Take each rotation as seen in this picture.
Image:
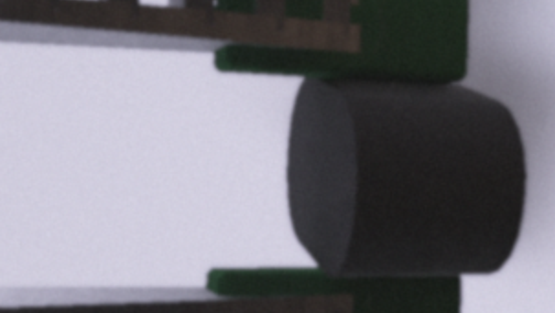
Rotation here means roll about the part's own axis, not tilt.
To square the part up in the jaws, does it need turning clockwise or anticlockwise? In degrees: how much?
anticlockwise, 13 deg
